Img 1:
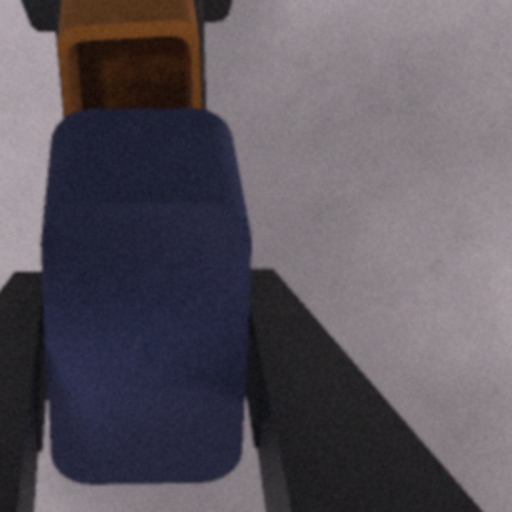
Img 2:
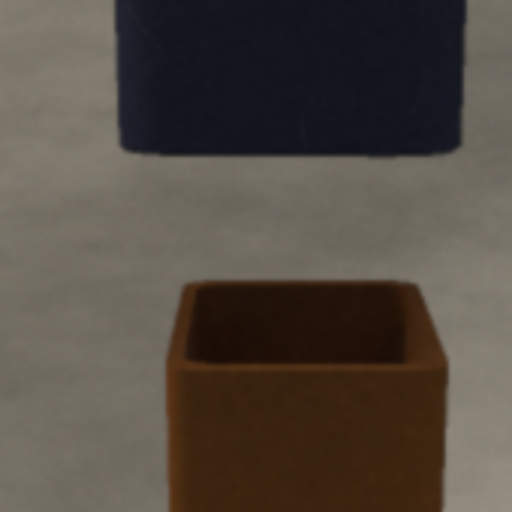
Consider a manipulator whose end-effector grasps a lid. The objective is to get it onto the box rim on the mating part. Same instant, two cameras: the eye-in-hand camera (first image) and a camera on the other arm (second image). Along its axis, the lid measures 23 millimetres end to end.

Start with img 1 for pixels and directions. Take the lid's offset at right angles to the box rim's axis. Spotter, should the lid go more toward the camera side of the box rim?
Yes

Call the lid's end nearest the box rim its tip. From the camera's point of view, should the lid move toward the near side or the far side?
Toward the near side.

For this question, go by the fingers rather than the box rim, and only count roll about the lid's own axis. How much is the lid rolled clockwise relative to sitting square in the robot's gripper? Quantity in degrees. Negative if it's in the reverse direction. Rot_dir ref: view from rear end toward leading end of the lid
0

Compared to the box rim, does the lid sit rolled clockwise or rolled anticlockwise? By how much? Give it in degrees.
3 deg clockwise

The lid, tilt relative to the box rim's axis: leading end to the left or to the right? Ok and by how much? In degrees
0 deg

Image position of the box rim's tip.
[134, 142]

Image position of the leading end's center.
[142, 243]

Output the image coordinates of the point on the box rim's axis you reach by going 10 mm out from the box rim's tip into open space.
[135, 178]

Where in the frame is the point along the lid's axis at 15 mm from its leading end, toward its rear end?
[145, 311]

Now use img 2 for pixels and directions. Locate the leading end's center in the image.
[298, 128]

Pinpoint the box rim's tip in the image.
[303, 320]

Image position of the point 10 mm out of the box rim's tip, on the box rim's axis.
[304, 164]

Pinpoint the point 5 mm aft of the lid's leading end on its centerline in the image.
[298, 49]

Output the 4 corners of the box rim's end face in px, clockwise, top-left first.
[184, 280], [416, 280], [452, 371], [163, 371]

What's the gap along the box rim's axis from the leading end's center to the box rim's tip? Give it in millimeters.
11.5 mm

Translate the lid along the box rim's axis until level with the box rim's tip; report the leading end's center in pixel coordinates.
[297, 299]

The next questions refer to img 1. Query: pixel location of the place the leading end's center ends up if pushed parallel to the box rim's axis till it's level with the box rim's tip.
[140, 198]

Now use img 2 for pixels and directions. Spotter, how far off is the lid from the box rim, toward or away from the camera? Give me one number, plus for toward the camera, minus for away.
-8.1 mm

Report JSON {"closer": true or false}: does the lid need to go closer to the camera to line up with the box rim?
{"closer": true}

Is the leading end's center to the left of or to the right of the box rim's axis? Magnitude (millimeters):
0.4 mm left
